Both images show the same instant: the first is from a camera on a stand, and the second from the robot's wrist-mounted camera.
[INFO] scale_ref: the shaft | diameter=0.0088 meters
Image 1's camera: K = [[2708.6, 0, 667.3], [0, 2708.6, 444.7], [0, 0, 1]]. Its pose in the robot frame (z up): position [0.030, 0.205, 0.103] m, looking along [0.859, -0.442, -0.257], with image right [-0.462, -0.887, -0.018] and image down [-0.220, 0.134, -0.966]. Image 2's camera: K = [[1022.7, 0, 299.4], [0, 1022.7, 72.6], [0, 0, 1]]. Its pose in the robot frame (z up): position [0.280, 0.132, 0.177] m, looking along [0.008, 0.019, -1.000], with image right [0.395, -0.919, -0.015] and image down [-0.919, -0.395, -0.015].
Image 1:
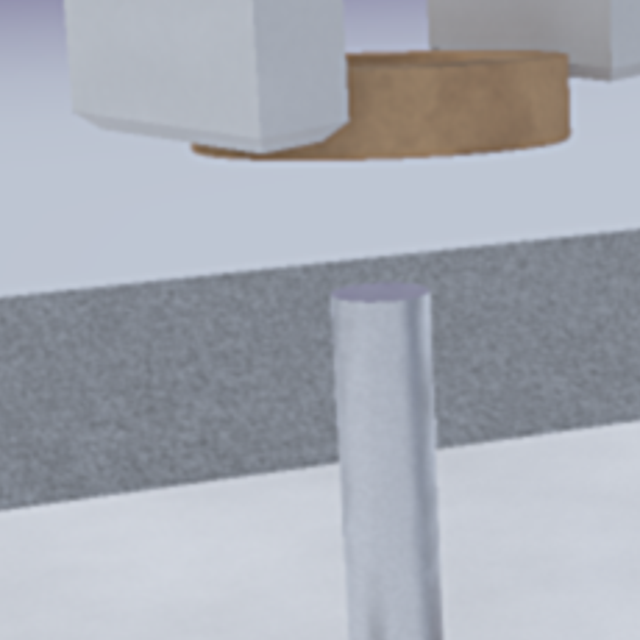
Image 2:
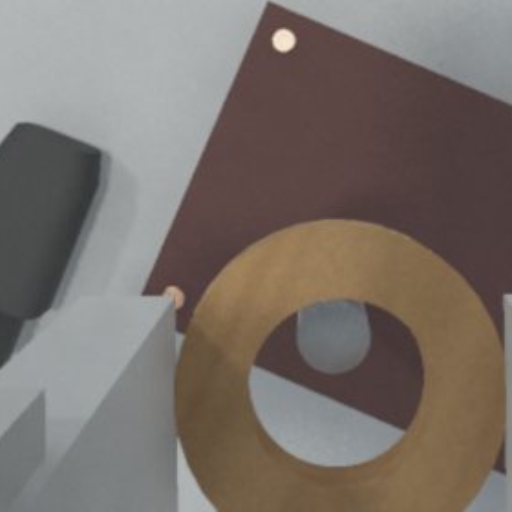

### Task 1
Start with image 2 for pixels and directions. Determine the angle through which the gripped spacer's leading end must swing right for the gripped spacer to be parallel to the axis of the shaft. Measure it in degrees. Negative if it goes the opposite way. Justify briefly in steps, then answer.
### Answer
Leading end at (336, 376)
10 mm back along its center line: (343, 400)
If it were straight, that would be at (339, 406)
The difference has a component of 4.8 px right
At about 10.33 px/mm, that's 4.8 / 10.33 = 0.5 mm
Its rear end leans asin(0.5 / 10) = 3° that way, so its leading end points left
Answer: 3
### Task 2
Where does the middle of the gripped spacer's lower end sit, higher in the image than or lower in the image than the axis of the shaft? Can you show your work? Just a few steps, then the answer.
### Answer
Leading end at (336, 376), shaft at (333, 336)
Gap along the axis ≈ 13.4 mm
Pushed straight on, it lands at (334, 345)
Its miss has a component of 8.5 px toward the bottom of the picture
Scale that way ≈ 8.38 px/mm
Offset = 8.5 / 8.38 = 1.0 mm
Answer: lower
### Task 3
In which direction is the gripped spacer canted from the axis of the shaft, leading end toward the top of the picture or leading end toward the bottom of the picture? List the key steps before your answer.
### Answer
Leading end at (336, 376)
10 mm back along its center line: (343, 400)
If it were straight, that would be at (339, 406)
The difference has a component of 5.2 px toward the top of the picture
At about 10.38 px/mm, that's 5.2 / 10.38 = 0.5 mm
Its rear end leans asin(0.5 / 10) = 3° that way, so its leading end points toward the bottom of the picture
Answer: down
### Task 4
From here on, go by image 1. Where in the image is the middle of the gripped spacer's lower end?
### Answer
(382, 144)
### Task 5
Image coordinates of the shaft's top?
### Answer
(380, 292)
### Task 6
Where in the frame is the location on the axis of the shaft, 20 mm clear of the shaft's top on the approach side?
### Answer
(369, 69)
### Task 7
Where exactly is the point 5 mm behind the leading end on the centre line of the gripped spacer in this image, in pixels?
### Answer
(379, 87)
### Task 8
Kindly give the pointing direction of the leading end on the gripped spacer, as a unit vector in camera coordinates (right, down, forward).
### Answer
[0.03, 0.98, 0.19]
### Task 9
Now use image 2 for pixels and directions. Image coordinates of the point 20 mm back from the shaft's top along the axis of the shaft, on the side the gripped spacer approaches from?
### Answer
(337, 385)
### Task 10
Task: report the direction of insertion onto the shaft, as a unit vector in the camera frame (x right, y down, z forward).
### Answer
[0.01, 0.02, 1.00]
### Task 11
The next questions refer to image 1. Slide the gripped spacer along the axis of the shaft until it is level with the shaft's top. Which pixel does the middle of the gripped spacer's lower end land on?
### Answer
(389, 293)
